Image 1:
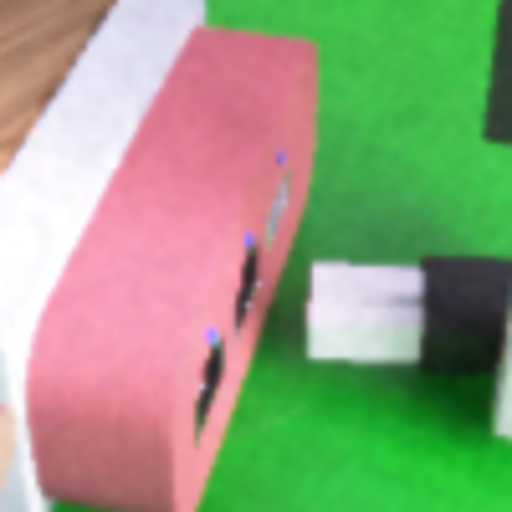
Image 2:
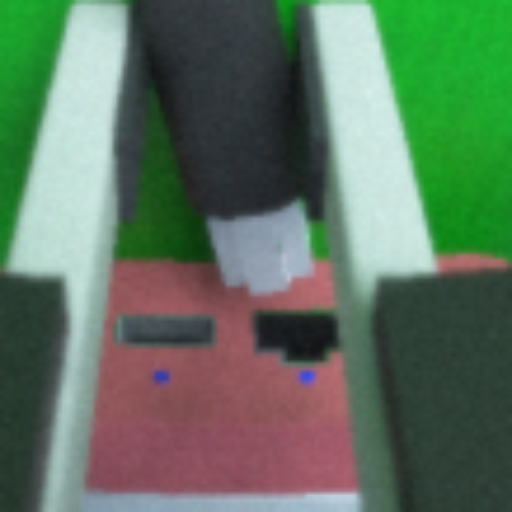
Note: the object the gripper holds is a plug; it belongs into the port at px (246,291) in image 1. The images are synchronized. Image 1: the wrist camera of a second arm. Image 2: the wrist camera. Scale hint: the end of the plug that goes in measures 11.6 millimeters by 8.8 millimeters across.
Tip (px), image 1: [308, 310]
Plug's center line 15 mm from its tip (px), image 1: [420, 314]
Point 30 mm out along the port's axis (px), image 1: [475, 329]
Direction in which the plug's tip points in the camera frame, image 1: [-1.00, -0.03, 0.03]
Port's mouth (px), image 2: [302, 331]
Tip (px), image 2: [269, 265]
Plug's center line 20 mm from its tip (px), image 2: [241, 154]
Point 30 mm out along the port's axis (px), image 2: [313, 163]
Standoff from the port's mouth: 7.5 mm
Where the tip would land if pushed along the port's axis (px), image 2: [267, 302]
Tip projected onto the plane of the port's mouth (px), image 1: [254, 301]
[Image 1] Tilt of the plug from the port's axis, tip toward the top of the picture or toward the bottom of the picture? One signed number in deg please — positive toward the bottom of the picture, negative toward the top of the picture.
7
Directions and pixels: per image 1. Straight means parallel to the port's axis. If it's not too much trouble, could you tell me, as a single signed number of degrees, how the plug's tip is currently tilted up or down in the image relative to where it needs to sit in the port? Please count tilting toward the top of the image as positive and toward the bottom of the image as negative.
-7°
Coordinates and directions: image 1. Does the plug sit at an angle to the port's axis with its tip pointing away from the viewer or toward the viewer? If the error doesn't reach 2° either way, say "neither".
Toward
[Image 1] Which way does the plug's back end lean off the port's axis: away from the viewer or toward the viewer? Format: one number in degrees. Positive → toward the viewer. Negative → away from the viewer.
-8
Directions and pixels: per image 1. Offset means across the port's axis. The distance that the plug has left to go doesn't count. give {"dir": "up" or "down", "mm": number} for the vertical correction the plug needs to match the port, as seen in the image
{"dir": "up", "mm": 1.2}
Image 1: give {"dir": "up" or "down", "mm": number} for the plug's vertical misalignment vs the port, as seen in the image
{"dir": "down", "mm": 1.2}
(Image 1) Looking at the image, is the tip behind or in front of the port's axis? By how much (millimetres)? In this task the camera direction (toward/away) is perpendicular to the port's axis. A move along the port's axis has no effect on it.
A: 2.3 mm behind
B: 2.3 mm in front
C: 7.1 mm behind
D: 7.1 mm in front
C
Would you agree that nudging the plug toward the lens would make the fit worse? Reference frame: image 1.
No
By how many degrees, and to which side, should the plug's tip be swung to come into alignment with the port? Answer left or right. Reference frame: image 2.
11 degrees, left
